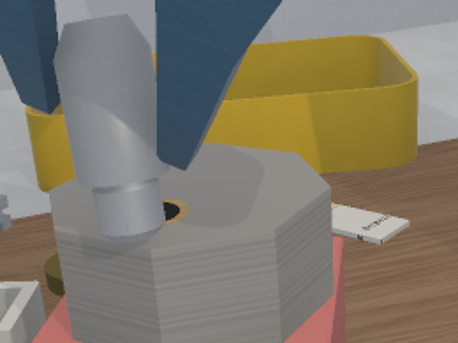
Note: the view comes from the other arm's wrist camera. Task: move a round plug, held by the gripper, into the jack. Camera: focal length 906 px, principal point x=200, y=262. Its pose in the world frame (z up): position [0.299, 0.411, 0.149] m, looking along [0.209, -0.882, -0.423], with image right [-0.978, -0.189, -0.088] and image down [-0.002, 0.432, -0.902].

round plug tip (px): x=134, y=235
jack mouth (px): x=149, y=213
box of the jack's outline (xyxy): [118, 201, 180, 225]
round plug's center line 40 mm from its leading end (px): x=102, y=55
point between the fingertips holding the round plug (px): x=109, y=129
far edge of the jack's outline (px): x=147, y=202
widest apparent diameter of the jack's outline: 62 px
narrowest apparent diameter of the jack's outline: 23 px
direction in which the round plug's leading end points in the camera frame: [0.15, 0.94, 0.30]
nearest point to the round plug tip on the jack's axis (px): x=147, y=200
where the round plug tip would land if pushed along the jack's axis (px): x=136, y=249

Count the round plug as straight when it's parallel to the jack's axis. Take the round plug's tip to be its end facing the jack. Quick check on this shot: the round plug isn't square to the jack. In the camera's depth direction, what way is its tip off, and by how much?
Toward the camera, 7.7°

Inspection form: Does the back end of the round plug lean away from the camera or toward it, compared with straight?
The back end leans 7.7° away from the camera.

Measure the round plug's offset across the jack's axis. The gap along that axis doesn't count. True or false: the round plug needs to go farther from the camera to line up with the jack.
True

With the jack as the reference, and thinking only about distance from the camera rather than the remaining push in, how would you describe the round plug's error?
Closer to the camera than the target

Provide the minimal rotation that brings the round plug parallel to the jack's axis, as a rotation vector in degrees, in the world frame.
[-7, -5, 0]

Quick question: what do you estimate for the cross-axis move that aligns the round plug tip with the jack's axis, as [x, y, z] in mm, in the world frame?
[2.3, -21.4, 0.0]

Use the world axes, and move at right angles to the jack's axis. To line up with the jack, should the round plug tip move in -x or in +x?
+x

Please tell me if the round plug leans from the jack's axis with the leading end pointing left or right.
right
